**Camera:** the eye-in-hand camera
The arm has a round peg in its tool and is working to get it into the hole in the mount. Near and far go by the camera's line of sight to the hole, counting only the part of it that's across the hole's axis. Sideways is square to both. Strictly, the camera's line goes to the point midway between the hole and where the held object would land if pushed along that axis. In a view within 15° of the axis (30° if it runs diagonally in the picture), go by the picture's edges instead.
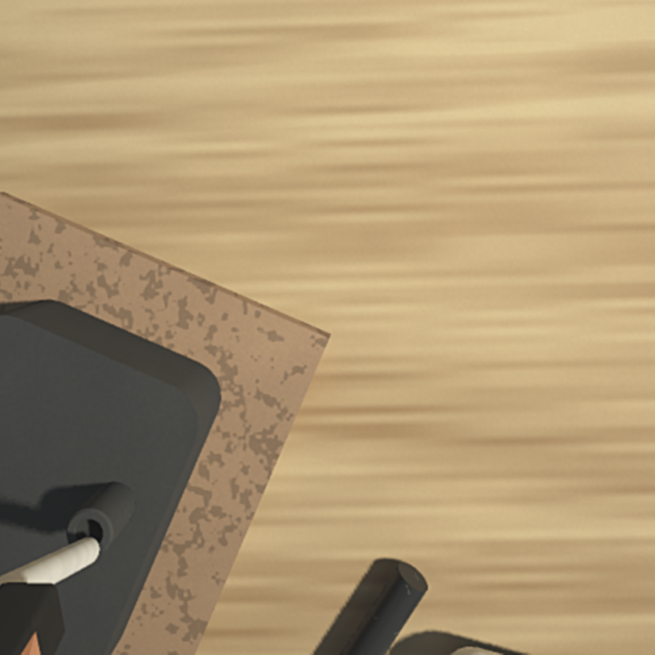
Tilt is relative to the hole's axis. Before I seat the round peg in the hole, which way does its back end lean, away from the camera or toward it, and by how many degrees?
Toward the camera, by 15.7 degrees.
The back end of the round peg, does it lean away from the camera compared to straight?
No
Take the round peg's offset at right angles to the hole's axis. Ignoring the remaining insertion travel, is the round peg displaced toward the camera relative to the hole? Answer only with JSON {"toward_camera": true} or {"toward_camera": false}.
{"toward_camera": false}
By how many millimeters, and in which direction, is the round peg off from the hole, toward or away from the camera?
1.9 mm away from the camera
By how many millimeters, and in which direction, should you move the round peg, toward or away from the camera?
1.9 mm toward the camera
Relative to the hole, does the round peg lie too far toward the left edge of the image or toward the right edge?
It lies too far toward the right edge.
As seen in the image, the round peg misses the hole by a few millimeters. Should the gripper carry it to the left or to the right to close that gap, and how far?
To the left, 1.8 mm
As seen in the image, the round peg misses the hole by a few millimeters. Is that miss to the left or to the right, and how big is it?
To the right, 1.8 mm
